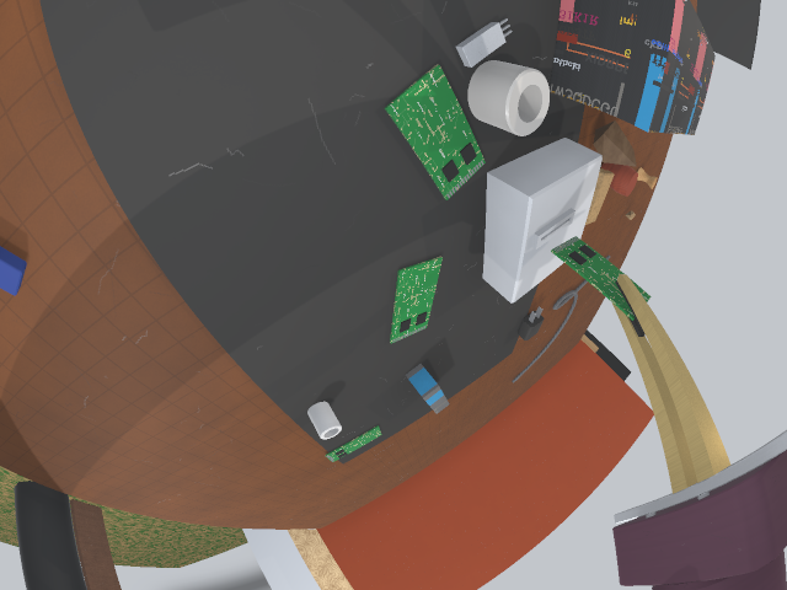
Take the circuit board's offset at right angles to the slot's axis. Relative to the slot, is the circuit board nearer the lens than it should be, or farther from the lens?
Farther
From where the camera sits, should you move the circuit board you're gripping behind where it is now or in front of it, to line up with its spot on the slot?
In front
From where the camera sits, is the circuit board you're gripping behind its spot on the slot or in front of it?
Behind
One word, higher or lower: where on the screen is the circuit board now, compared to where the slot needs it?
lower
